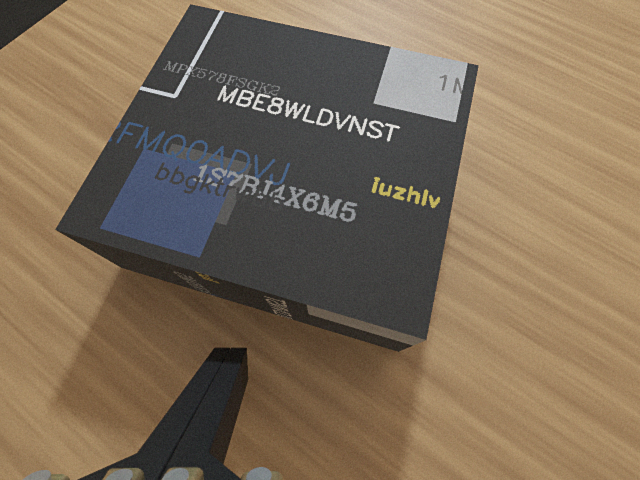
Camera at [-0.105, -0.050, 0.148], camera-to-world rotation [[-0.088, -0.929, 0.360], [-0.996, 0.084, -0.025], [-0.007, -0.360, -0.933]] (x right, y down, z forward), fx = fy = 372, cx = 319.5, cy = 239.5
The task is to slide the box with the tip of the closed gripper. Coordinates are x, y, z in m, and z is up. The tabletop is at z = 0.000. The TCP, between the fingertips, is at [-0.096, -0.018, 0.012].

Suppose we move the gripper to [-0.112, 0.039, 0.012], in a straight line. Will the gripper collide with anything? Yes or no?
No
